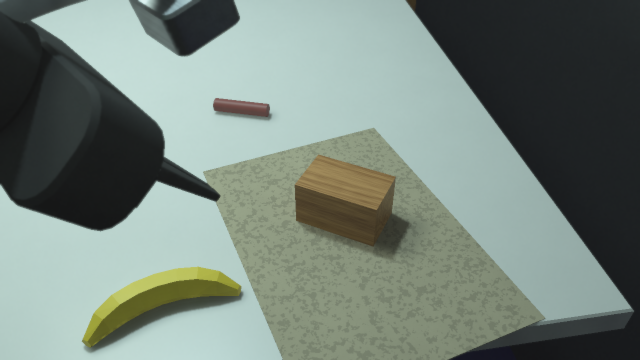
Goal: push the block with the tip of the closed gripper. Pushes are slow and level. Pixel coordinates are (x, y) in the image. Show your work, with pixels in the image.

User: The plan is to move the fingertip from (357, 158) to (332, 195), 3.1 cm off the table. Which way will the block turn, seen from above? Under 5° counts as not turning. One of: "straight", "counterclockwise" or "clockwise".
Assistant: Center of mass: (345, 199)
Looking along the push, its line passes 1.0 cm right of the center of mass.
Pushing on the right turns it counterclockwise.
Answer: counterclockwise
